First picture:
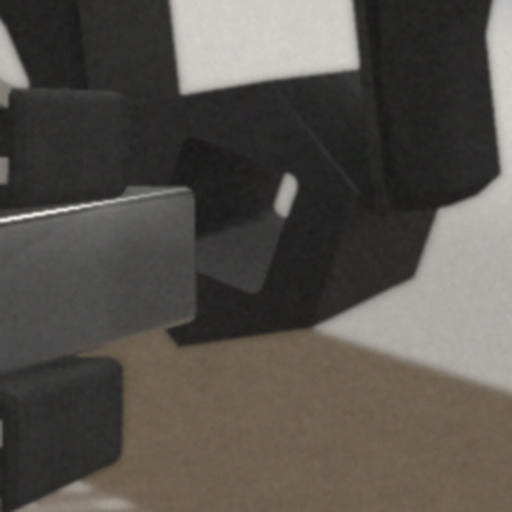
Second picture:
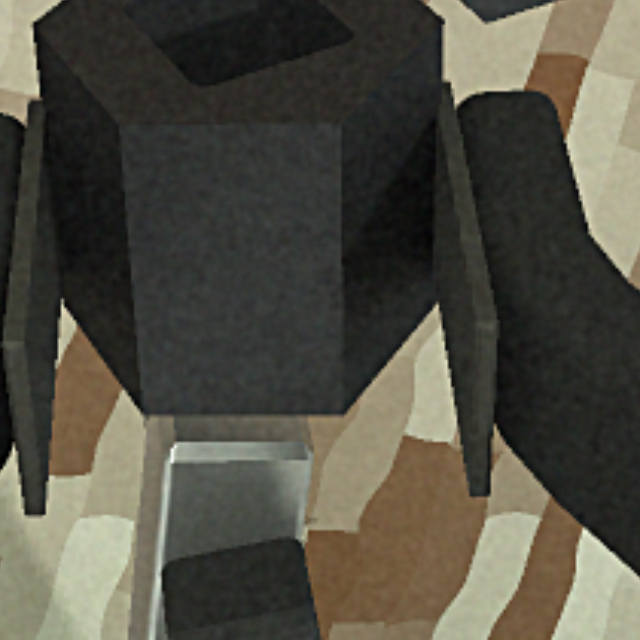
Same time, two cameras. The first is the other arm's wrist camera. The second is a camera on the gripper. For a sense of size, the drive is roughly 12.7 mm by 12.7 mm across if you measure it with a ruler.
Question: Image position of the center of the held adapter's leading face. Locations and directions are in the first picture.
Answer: (222, 214)
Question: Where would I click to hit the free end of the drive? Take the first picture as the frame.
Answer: (145, 251)
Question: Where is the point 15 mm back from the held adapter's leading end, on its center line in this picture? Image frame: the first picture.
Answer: (291, 195)
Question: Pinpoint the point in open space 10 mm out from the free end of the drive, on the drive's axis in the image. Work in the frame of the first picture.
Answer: (212, 236)
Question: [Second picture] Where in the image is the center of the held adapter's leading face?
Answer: (249, 306)
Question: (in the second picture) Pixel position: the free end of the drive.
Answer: (232, 399)
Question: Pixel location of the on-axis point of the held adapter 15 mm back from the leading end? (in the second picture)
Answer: (242, 155)
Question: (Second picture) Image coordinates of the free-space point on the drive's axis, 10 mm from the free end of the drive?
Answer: (243, 305)
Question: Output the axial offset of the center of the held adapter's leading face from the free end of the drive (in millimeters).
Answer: 11.5
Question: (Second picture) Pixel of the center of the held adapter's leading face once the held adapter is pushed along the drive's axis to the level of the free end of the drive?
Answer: (236, 415)
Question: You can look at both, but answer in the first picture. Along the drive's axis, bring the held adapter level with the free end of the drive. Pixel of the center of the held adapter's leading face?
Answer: (145, 230)
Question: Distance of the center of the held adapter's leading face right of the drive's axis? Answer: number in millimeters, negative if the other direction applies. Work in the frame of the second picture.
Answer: 0.5
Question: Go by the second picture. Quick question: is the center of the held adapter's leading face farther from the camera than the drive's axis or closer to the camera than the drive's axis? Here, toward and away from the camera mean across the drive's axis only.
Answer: closer
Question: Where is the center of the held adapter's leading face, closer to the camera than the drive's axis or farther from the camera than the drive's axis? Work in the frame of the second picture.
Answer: closer
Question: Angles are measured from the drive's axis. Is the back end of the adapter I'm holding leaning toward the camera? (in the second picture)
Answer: Yes.
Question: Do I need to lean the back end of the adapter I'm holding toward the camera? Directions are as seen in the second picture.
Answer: No.
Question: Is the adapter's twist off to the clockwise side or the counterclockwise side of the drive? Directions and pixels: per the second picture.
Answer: counterclockwise
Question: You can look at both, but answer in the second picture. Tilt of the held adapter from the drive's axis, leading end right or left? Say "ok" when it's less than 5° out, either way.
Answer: right
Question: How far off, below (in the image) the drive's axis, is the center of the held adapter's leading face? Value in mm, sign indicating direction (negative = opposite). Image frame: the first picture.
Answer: -2.0
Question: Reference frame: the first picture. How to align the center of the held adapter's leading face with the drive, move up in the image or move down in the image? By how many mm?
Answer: 2.0 mm down
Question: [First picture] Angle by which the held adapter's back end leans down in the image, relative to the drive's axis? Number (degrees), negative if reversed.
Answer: -3
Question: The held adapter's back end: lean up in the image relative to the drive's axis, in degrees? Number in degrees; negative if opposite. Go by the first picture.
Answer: 3
